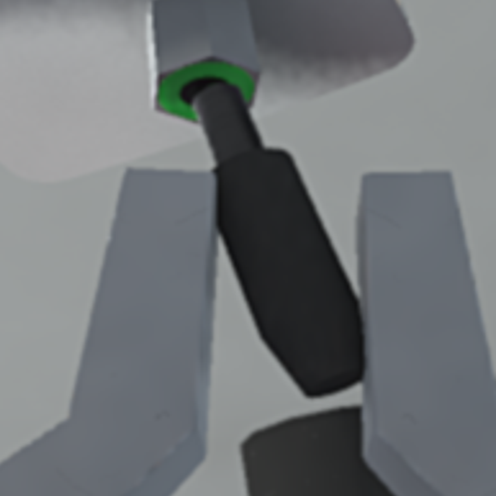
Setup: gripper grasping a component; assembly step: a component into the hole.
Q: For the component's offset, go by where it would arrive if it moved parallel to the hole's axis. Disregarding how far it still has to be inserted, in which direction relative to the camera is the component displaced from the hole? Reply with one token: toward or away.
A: toward

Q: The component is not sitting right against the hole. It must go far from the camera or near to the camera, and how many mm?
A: Far from the camera, by 2.9 mm.

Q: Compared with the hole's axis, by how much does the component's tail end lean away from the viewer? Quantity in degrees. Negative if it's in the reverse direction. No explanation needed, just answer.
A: 1

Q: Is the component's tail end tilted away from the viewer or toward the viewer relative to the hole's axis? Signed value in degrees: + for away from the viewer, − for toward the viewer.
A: 1

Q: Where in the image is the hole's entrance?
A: (206, 92)

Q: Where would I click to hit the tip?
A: (215, 93)

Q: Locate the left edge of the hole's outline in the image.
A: (178, 95)

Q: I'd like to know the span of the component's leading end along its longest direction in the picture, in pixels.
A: 35 px

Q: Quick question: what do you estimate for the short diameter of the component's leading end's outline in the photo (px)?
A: 20 px

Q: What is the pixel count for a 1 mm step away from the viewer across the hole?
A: 5.2

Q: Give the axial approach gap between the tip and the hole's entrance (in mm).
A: 2.4 mm

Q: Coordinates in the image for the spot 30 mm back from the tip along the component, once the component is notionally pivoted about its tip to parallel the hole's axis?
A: (256, 348)

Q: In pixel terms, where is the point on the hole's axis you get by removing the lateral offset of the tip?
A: (208, 109)

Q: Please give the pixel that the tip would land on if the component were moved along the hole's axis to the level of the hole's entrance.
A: (212, 75)

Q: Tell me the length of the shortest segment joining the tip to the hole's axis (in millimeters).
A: 3.1 mm
